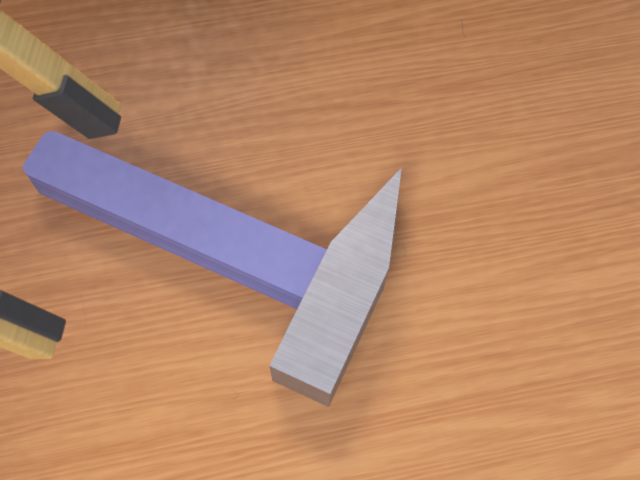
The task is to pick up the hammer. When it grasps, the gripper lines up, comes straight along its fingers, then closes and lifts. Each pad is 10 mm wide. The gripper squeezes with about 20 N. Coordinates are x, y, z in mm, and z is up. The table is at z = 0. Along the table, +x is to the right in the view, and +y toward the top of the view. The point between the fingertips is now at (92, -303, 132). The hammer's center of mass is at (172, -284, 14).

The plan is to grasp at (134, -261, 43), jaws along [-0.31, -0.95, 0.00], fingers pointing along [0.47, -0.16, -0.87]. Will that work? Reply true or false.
false

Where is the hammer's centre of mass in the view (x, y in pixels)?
(327, 292)
